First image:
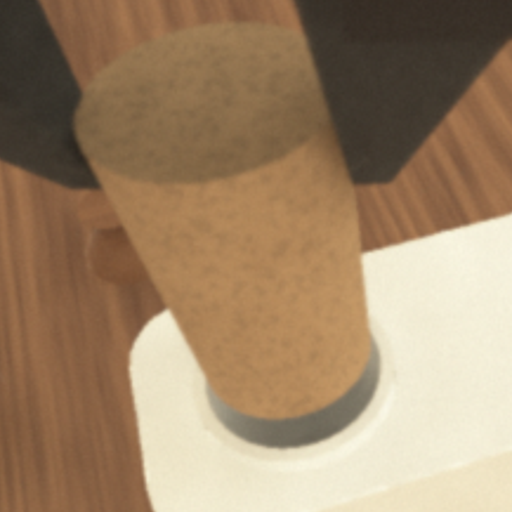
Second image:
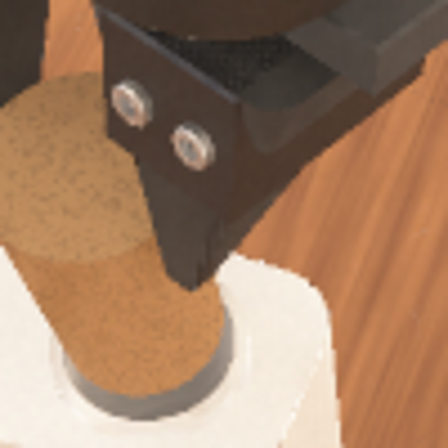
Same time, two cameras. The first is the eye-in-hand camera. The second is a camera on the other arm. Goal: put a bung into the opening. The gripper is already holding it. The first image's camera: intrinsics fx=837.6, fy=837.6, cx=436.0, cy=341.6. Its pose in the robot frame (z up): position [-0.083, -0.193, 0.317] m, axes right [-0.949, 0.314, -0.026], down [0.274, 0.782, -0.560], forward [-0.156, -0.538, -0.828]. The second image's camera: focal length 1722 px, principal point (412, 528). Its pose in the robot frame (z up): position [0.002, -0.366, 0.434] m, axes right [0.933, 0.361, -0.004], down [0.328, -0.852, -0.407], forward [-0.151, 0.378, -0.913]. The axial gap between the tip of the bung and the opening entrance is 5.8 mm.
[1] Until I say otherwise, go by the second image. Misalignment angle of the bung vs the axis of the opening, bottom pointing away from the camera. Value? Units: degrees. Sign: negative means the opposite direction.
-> 3
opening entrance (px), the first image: (293, 369)
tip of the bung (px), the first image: (287, 348)
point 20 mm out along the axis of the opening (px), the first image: (266, 284)
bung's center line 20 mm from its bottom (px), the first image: (256, 246)
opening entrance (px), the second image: (149, 343)
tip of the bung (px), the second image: (142, 322)
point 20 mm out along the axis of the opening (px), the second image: (127, 269)
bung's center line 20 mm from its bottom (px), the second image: (116, 253)
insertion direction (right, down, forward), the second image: [0.00, 0.41, 0.91]
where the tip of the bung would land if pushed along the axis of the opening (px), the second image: (148, 342)
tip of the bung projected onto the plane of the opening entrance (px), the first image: (294, 370)
